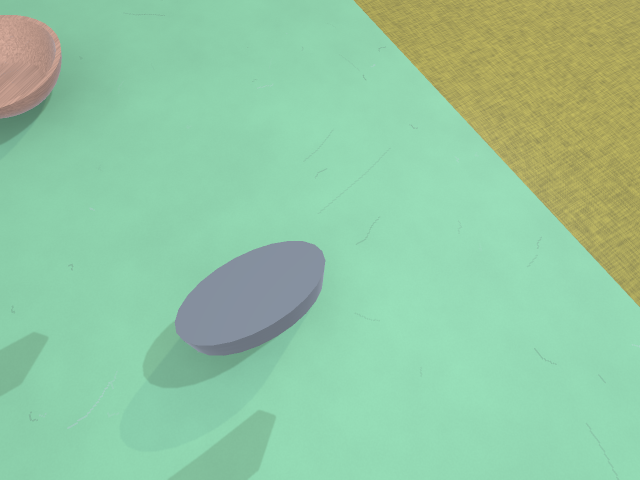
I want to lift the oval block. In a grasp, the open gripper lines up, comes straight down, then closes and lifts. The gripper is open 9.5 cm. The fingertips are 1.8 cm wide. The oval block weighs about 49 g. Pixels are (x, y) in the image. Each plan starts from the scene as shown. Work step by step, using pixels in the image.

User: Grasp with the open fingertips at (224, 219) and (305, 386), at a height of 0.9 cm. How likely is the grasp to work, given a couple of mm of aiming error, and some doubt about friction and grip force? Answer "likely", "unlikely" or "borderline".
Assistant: Way in: clear.
The fingers overlap it by 1.7 cm from their tips.
Width at the pads: 3.5 cm
Once gripped, the pads press on it head-on.
Weight: about 49 g
Center of mass: (256, 298), 0.3 cm horizontally from the middle of where it's gripped
The pads can hold that.
Answer: likely

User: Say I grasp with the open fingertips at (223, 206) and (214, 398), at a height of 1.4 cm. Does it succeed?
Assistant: Way in: clear.
The fingers overlap it by 1.2 cm from their tips.
Width at the pads: 3.6 cm
Once gripped, the pads press on it about 10° from head-on.
Weight: about 49 g
Center of mass: (256, 298), 1.9 cm horizontally from the middle of where it's gripped
The pads can hold that.
Answer: Yes

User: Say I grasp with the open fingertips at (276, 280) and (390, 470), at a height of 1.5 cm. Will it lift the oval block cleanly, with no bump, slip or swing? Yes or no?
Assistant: Way in: a finger hits the oval block at (291, 261).
Answer: No

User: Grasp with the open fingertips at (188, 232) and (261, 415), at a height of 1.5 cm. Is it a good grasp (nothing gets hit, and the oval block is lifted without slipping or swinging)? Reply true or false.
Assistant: Way in: clear.
The fingers overlap it by 1.1 cm from their tips.
Width at the pads: 3.4 cm
Once gripped, the pads press on it about 10° from head-on.
Weight: about 49 g
Center of mass: (256, 298), 1.7 cm horizontally from the middle of where it's gripped
The pads can hold that.
Answer: true

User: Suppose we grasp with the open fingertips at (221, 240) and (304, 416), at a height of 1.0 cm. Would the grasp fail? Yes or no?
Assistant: Way in: clear.
The fingers overlap it by 1.6 cm from their tips.
Width at the pads: 3.5 cm
Once gripped, the pads press on it head-on.
Weight: about 49 g
Center of mass: (256, 298), 0.3 cm horizontally from the middle of where it's gripped
The pads can hold that.
Answer: No

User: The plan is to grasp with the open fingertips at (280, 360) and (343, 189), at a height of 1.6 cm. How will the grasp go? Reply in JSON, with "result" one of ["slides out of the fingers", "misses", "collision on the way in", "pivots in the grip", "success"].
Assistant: Way in: clear.
The fingers overlap it by 1.0 cm from their tips.
They meet a corner or a slope.
That's too steep for friction to hold.
Answer: {"result": "slides out of the fingers"}
